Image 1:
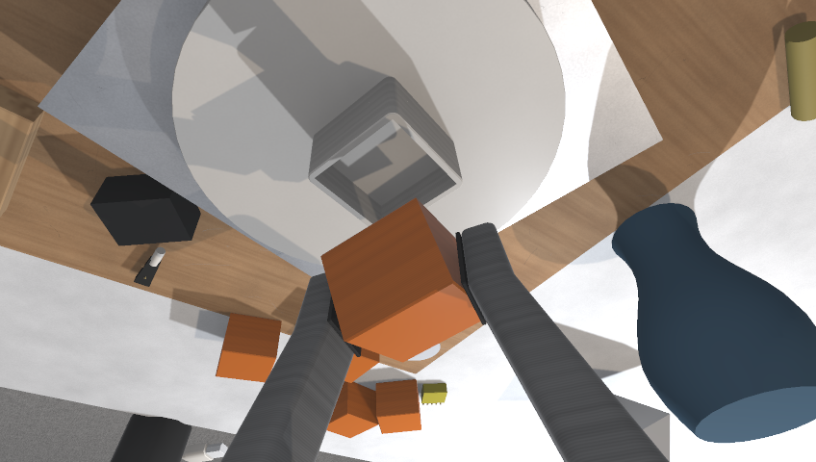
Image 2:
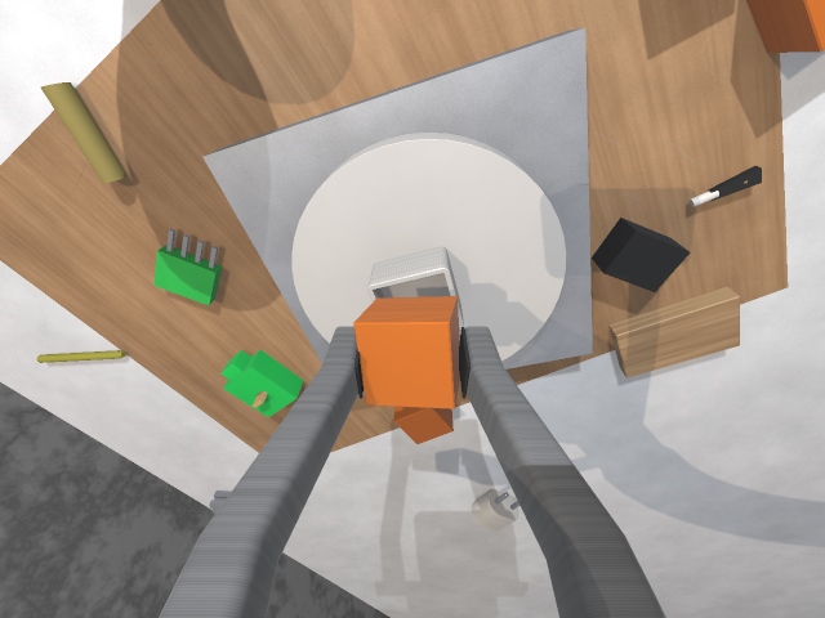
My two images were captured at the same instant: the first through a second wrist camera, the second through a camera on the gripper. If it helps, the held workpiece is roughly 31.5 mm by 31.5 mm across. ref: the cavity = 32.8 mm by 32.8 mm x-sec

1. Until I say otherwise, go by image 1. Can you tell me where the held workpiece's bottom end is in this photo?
(393, 247)
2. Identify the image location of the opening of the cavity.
(386, 181)
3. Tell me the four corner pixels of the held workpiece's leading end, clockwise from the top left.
(322, 254), (414, 198), (456, 240), (376, 286)
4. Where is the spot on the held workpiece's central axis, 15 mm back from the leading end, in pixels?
(410, 289)
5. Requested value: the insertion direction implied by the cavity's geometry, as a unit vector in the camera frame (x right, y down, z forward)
[-0.06, -0.70, 0.71]
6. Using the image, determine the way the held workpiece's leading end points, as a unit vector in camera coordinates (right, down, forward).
[-0.32, -0.77, 0.55]
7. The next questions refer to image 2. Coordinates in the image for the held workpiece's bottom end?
(419, 334)
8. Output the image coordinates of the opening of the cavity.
(417, 311)
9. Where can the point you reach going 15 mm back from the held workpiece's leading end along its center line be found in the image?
(412, 351)
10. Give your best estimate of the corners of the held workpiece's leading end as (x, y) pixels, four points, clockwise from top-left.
(378, 298), (456, 297), (460, 369), (387, 367)
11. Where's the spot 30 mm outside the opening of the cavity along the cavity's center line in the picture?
(416, 354)
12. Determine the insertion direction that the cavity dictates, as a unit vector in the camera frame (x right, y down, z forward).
[0.03, -0.57, 0.82]
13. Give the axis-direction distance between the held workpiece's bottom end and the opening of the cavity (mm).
24.1 mm
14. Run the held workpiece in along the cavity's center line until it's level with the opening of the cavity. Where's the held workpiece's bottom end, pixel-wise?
(420, 301)
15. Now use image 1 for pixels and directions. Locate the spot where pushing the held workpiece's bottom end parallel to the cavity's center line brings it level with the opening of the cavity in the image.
(390, 193)
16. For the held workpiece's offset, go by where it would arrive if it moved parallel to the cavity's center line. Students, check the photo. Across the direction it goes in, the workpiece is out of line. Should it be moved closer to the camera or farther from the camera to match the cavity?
Closer
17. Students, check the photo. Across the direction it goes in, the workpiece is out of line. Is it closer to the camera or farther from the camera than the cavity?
Farther
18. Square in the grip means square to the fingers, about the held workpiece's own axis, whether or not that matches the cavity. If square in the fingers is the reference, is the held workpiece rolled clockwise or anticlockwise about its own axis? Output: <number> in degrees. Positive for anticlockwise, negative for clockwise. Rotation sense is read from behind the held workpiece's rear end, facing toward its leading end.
5
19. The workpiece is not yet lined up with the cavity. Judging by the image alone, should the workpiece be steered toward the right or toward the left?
Toward the left
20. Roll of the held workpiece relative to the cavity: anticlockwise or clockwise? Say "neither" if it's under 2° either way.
clockwise
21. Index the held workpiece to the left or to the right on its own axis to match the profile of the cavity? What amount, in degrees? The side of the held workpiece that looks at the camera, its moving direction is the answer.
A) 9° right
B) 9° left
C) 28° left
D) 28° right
B
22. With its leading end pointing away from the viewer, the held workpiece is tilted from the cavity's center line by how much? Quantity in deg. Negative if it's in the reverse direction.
-10
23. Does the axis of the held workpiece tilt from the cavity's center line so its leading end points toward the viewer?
yes
